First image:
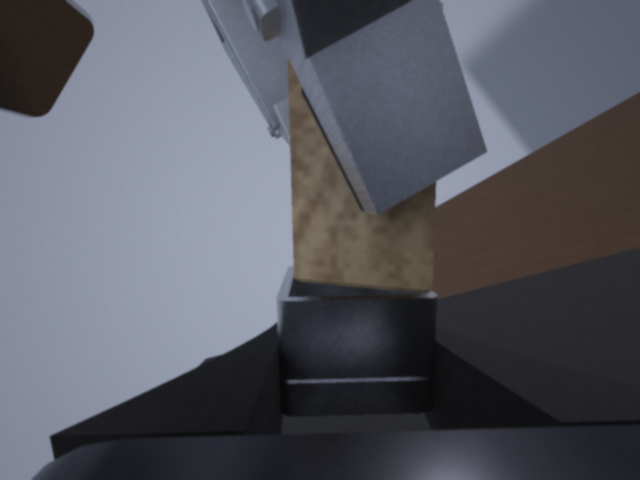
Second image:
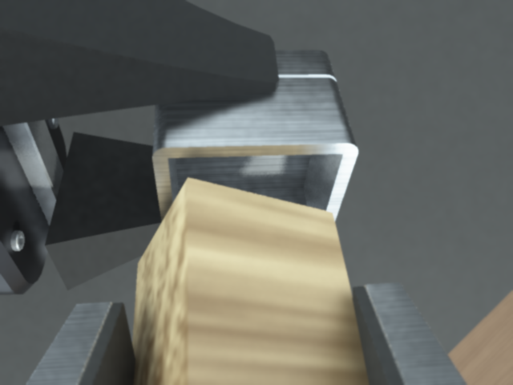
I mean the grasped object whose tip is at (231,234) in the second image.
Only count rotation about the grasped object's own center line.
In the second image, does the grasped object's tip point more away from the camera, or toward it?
away
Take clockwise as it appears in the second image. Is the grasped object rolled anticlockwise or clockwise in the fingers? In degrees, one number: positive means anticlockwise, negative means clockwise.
-29
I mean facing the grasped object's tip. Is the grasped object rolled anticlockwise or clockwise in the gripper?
anticlockwise
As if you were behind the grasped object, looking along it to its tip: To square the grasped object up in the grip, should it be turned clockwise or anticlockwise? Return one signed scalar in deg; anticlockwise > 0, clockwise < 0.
29
